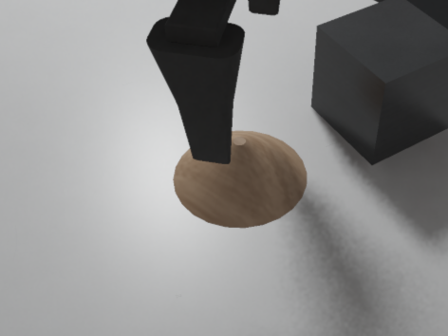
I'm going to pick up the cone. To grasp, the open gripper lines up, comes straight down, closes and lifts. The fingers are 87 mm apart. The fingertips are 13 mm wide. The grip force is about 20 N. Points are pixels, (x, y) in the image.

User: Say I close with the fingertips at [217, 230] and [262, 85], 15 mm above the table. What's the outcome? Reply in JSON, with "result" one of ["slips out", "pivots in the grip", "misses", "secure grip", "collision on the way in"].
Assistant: {"result": "slips out"}
